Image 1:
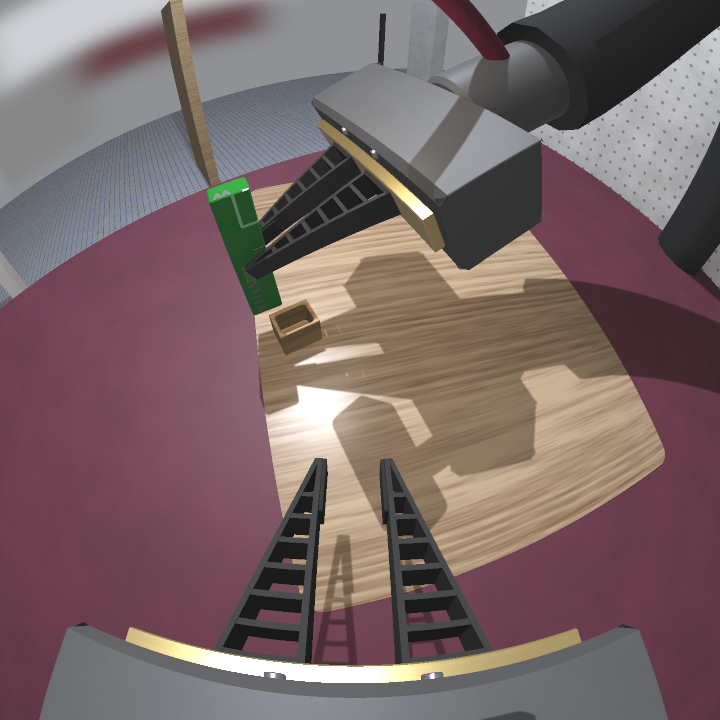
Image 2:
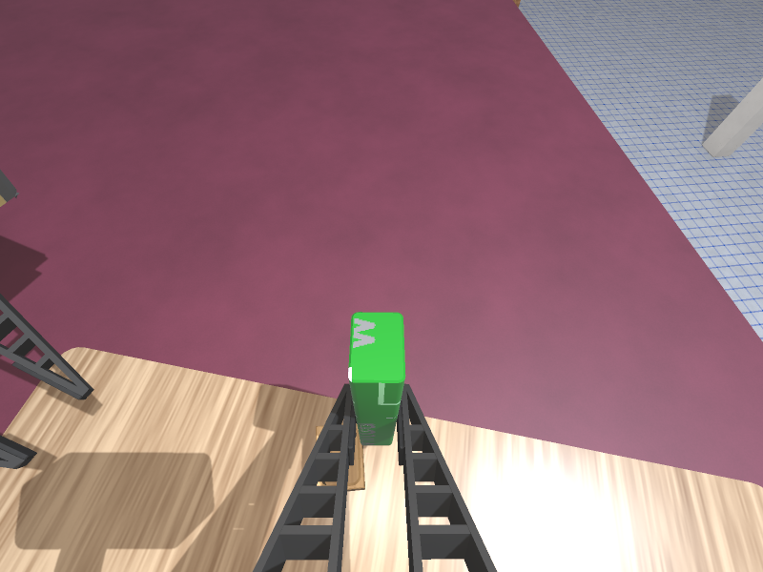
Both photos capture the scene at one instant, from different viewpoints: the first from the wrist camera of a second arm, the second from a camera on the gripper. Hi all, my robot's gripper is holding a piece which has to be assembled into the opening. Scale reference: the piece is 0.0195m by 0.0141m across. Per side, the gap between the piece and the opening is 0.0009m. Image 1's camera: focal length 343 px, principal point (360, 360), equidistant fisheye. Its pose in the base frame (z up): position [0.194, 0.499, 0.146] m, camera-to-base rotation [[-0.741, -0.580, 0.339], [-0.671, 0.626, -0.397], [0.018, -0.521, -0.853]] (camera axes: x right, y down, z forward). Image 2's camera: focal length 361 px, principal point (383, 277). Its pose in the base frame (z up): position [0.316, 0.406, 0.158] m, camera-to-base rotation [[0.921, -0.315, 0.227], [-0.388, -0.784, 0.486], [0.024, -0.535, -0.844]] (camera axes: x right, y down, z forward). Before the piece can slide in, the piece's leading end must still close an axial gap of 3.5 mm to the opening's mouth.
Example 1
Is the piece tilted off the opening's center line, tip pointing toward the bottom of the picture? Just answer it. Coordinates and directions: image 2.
yes

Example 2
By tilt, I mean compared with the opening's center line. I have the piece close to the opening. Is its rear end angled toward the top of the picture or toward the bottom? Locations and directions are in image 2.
Top
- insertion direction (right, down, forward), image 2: [-0.02, 0.54, 0.84]
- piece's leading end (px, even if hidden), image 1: (265, 303)

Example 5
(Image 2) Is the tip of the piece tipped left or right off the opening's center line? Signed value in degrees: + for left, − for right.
0
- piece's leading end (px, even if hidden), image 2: (376, 422)
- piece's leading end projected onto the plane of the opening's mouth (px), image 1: (266, 306)
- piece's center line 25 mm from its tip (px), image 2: (376, 407)

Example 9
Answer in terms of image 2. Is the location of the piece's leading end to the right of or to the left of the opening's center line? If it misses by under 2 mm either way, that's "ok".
right

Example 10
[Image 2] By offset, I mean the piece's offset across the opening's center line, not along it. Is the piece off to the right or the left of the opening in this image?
The right

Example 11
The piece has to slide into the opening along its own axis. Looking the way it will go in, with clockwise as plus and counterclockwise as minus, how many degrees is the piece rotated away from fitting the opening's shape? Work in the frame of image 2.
+5°

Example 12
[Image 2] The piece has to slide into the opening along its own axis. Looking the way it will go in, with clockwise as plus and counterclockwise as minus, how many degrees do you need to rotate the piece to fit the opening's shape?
-5°

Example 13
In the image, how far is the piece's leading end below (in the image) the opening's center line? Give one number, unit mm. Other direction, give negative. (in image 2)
-13.2
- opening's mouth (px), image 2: (339, 455)
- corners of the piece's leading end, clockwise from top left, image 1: (249, 301), (276, 291), (282, 304), (254, 315)
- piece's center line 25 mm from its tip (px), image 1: (255, 275)
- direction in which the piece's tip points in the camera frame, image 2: [-0.02, 0.57, 0.82]
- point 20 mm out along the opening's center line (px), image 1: (288, 295)
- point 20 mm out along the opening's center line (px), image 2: (335, 449)
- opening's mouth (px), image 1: (293, 317)
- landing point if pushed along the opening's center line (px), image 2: (376, 423)

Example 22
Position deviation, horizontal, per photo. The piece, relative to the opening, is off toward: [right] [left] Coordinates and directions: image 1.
Left

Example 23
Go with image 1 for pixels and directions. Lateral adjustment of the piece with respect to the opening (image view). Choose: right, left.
Right
